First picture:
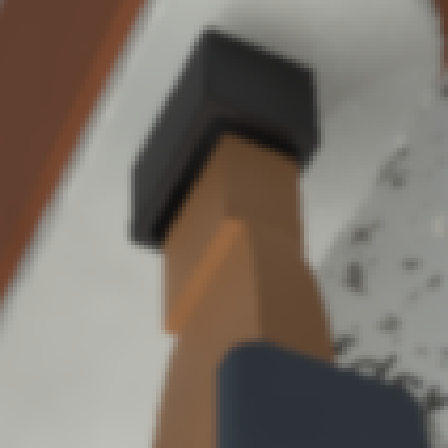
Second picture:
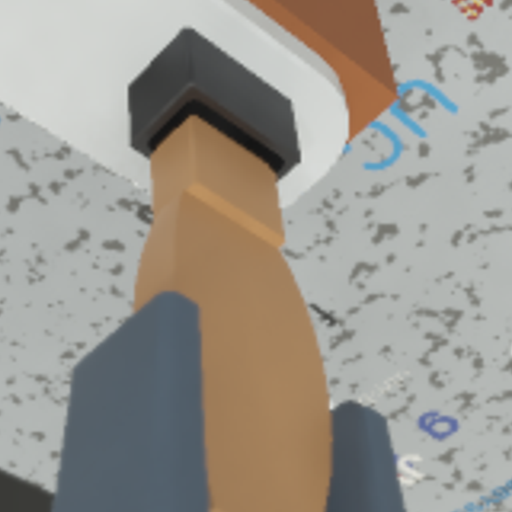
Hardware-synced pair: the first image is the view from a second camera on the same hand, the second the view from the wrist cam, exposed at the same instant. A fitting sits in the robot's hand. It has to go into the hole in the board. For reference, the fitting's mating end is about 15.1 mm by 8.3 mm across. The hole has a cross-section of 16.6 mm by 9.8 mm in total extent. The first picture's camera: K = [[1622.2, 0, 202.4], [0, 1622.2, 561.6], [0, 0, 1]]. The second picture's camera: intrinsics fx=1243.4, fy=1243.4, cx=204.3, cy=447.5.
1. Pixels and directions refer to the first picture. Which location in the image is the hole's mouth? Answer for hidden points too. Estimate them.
(223, 194)
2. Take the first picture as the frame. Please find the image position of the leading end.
(229, 197)
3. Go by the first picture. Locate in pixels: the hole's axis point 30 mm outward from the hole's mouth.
(229, 404)
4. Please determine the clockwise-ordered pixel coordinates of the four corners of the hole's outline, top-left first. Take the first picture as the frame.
(213, 112), (304, 147), (231, 269), (145, 238)
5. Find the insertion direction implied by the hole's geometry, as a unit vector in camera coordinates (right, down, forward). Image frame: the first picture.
[-0.01, -0.76, 0.65]
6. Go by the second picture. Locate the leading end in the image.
(212, 158)
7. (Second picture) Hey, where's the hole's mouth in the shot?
(216, 153)
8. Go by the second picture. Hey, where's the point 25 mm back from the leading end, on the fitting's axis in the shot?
(226, 295)
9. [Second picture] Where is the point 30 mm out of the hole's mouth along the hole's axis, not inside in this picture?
(233, 323)
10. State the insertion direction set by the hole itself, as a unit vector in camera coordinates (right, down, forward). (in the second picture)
[-0.06, -0.79, 0.61]
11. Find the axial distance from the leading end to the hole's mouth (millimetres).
0.2
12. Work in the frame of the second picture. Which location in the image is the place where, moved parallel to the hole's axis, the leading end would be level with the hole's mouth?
(212, 157)
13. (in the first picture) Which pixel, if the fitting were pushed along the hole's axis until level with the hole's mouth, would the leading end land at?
(229, 196)
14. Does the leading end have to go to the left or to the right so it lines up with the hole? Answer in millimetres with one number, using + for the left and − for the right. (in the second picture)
-0.6
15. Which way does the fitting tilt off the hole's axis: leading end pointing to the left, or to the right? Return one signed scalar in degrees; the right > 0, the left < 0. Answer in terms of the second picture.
0
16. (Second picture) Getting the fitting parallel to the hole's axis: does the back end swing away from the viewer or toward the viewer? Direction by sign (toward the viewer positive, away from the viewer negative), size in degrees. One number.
0
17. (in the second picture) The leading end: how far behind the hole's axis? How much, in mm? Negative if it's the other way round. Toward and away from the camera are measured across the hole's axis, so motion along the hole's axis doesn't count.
0.5
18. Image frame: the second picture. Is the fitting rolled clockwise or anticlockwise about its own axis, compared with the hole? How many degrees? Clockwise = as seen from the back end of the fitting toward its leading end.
0°
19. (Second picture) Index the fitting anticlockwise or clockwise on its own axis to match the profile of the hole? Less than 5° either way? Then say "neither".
neither
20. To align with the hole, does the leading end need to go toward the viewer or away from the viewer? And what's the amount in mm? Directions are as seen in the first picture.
0.4 mm toward
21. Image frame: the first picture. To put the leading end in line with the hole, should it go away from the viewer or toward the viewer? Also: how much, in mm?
0.4 mm toward
